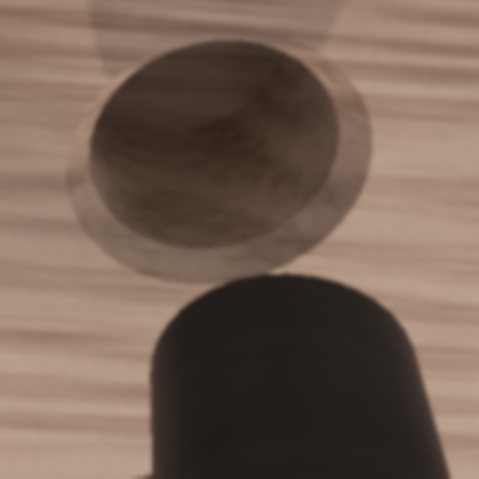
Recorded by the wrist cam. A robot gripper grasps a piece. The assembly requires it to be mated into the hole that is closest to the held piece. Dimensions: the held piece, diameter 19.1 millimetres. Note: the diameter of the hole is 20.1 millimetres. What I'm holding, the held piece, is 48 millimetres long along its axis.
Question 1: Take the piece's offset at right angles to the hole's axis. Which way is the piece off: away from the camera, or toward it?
away
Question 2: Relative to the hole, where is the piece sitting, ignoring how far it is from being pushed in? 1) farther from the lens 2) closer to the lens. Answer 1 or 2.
1
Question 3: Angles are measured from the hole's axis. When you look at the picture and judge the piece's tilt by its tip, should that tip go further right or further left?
The tip should go further left.
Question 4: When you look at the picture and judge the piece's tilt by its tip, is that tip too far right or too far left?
The tip is too far right.
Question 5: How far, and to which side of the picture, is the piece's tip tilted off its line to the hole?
7.9° to the right
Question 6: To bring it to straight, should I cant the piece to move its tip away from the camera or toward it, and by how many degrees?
Tip toward the camera, 3.4°
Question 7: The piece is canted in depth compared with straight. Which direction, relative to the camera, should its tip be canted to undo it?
Toward the camera
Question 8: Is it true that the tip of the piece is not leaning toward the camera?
Yes
